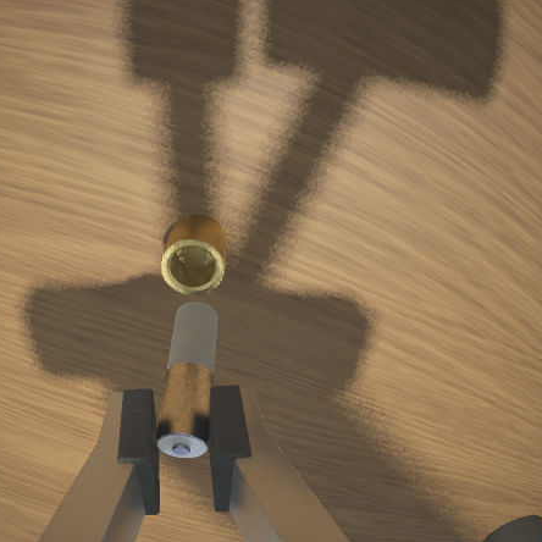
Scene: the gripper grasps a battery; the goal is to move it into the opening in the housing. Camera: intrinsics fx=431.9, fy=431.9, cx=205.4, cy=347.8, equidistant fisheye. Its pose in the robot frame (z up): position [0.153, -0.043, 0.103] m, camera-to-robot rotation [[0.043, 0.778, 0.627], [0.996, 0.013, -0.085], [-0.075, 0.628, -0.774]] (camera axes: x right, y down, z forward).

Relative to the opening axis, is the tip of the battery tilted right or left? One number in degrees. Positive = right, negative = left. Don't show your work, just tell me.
-2
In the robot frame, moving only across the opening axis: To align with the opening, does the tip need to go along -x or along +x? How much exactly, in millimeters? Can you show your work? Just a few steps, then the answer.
Move right ≈ -4.5 mm, along [0.21, 0.98, 0.00]
Move to the far side ≈ -14.6 mm, along [0.98, -0.21, 0.00]
x: -4.5 × 0.21 + -14.6 × 0.98 = -15.3 mm
=> 15.3 mm -x
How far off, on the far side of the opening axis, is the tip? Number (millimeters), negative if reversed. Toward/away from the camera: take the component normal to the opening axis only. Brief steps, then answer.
Tip at (197, 316), opening at (192, 268)
Gap along the axis ≈ 5.8 mm
Pushed straight in, it lands at (198, 306)
Its miss has a component of 36.1 px to the far side
Scale that way ≈ 2.48 px/mm
Offset = 36.1 / 2.48 = 14.6 mm
=> 14.6
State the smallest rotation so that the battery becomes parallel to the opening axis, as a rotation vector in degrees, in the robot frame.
[0, -10, 0]
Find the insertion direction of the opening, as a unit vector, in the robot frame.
[0.00, 0.00, -1.00]
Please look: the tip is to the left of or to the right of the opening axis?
right
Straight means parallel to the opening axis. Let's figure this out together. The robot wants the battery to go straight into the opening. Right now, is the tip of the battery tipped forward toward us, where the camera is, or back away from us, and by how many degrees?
Forward toward us, 10 degrees.
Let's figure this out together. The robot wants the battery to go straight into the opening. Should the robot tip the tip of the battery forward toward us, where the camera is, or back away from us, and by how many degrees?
Back away from us, 10 degrees.
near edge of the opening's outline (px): (195, 248)
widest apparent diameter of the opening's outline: 46 px
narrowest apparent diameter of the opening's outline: 40 px
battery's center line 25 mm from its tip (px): (190, 374)
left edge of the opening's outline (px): (169, 264)
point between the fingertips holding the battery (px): (182, 420)
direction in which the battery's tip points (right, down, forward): [0.07, -0.75, 0.65]
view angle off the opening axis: 29°
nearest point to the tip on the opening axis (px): (190, 277)
